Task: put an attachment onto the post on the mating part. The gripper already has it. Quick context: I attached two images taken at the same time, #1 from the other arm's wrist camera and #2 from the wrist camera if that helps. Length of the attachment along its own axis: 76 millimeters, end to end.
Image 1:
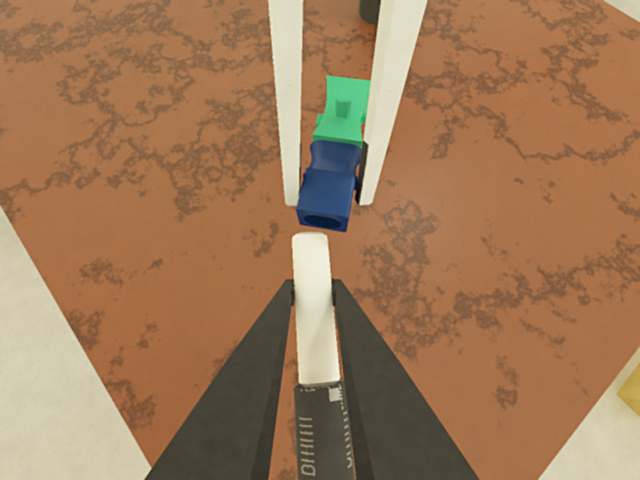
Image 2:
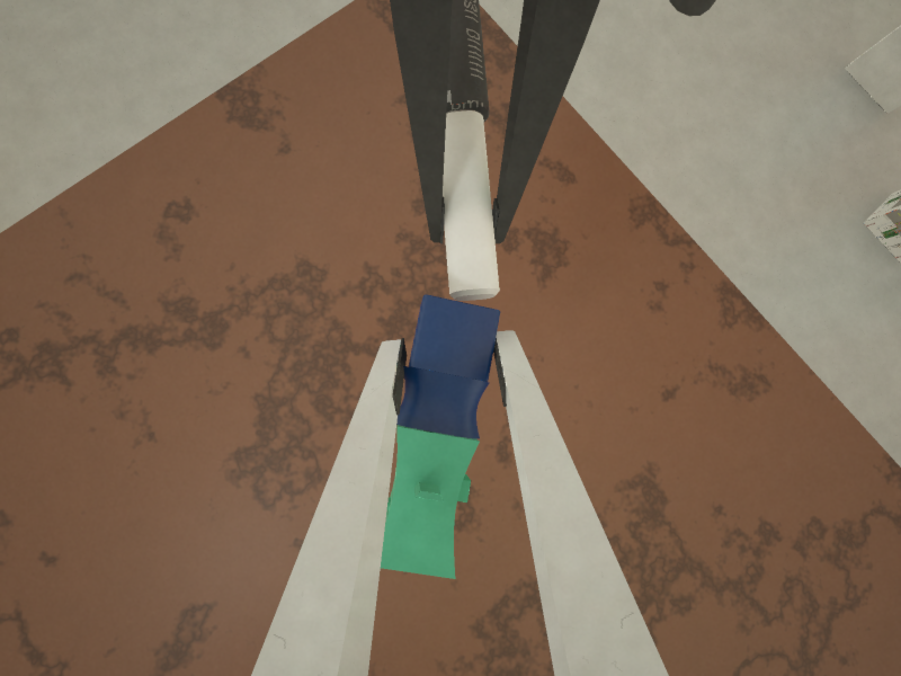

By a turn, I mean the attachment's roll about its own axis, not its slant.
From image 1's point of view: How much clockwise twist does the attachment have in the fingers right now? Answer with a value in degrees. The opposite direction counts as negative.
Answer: -9
